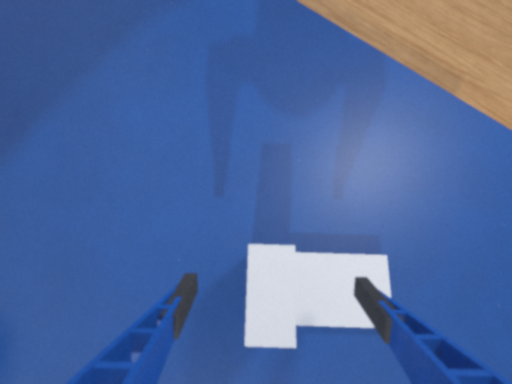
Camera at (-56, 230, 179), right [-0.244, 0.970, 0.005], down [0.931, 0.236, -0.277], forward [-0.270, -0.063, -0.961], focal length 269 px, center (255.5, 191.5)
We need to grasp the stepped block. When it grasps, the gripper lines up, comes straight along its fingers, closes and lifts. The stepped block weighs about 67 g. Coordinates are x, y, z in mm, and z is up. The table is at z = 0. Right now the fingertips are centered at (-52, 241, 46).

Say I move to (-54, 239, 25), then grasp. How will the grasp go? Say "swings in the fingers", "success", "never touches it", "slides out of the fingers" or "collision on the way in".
success

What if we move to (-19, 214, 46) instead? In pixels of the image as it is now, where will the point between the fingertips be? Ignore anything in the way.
(198, 346)

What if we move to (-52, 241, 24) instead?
(272, 282)

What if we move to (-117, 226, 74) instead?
(280, 127)

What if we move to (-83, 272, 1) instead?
(327, 243)

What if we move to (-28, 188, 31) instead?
(163, 304)

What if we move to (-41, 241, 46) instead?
(270, 309)

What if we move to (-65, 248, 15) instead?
(287, 262)

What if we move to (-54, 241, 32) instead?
(274, 279)
